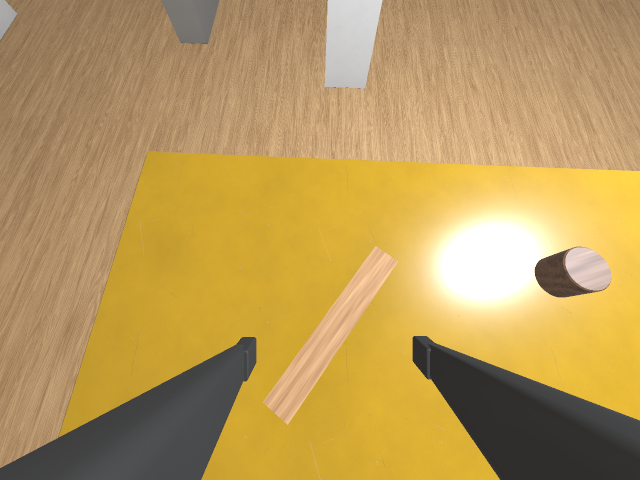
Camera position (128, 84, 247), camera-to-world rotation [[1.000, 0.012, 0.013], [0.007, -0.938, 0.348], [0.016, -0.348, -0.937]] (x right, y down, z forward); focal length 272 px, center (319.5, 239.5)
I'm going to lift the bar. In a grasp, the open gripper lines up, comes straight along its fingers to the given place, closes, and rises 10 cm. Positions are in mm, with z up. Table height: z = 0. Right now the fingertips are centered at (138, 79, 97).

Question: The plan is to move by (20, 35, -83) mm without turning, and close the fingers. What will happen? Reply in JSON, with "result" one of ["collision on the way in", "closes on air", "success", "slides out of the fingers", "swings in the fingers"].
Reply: {"result": "success"}

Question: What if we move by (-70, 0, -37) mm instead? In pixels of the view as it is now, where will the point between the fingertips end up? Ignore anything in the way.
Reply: (220, 347)

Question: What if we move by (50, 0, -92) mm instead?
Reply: (387, 346)

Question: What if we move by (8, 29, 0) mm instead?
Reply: (349, 293)

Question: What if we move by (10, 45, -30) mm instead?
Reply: (345, 276)
